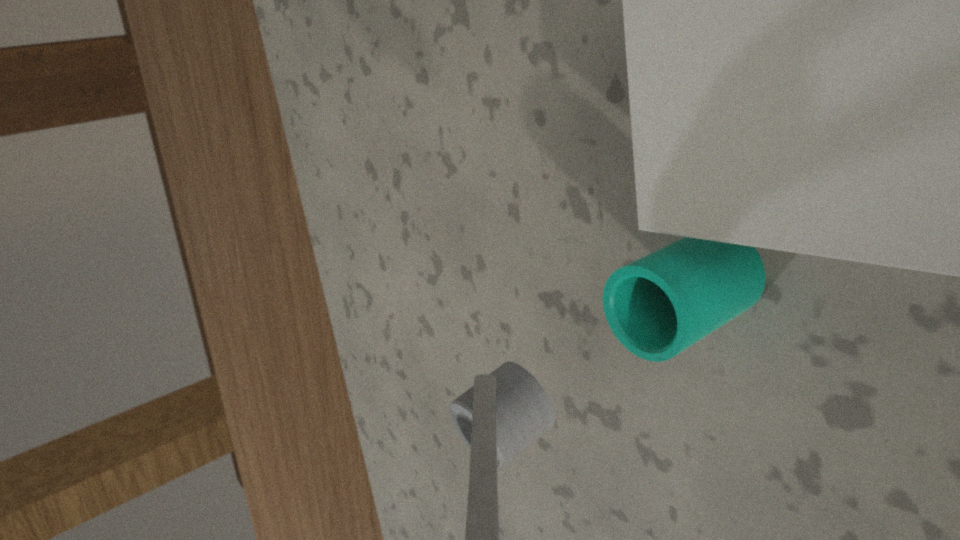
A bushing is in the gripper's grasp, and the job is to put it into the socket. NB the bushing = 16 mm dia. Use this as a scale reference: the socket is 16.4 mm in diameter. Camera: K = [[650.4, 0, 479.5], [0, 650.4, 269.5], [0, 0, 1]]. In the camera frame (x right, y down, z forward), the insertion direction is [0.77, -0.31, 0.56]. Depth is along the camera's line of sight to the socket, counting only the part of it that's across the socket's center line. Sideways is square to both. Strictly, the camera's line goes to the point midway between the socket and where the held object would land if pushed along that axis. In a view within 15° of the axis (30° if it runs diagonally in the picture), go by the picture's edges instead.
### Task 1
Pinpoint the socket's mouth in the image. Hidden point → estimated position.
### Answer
(642, 314)
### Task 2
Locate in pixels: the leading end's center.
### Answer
(527, 394)
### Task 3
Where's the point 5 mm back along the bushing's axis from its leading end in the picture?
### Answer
(509, 408)
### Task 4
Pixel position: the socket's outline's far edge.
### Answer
(619, 327)
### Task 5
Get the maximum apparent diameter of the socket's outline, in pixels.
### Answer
79 px
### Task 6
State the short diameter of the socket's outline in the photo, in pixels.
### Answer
55 px
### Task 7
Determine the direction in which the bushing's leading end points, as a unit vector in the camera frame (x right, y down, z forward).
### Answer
[0.76, -0.48, 0.44]
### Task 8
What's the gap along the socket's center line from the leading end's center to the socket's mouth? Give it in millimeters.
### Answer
25 mm
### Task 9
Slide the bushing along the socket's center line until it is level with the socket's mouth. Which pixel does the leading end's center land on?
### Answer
(606, 348)
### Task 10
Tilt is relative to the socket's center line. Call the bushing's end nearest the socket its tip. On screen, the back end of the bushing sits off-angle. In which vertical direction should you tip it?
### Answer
Up
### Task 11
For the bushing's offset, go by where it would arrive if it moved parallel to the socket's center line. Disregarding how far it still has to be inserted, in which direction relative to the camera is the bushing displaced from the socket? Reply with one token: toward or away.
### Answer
away
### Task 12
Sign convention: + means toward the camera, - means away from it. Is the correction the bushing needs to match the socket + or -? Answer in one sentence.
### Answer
The correction is +.
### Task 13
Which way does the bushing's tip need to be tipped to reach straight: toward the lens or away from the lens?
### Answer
Away from the lens, by 9°.
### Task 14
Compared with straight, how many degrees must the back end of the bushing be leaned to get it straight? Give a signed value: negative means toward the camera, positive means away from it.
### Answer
-9°
